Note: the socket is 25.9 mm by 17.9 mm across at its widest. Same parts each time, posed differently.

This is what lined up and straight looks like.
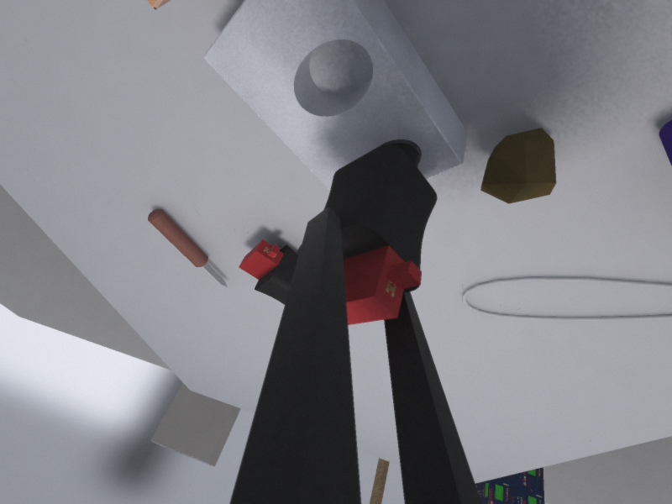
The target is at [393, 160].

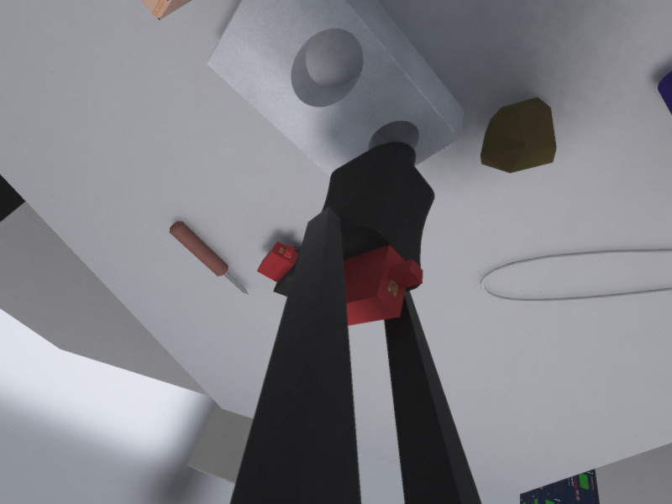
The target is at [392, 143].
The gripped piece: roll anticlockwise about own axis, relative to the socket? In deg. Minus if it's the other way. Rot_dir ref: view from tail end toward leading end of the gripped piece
-6
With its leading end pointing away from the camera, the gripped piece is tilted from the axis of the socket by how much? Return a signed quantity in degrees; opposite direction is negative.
-1
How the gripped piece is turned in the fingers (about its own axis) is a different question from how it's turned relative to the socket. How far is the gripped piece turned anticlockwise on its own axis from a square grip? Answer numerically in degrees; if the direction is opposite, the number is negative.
0
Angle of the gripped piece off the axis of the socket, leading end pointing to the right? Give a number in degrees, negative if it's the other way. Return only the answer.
-1

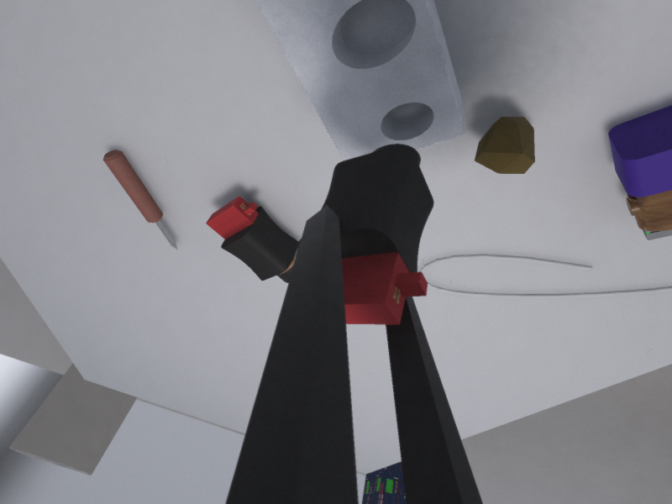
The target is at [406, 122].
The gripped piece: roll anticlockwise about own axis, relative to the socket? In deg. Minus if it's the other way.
0
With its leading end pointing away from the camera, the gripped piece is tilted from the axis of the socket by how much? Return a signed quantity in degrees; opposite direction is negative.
-5
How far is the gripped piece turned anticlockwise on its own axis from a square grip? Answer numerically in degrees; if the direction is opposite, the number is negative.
-13
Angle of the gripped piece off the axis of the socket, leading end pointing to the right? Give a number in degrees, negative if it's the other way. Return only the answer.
4

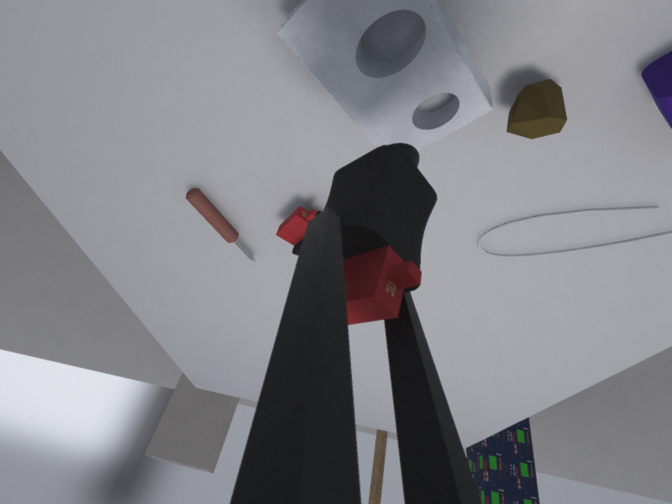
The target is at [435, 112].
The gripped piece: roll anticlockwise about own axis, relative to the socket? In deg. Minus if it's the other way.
0
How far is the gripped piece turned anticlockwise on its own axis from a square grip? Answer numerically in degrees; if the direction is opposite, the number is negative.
0
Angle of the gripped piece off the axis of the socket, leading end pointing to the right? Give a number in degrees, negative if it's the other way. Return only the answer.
6
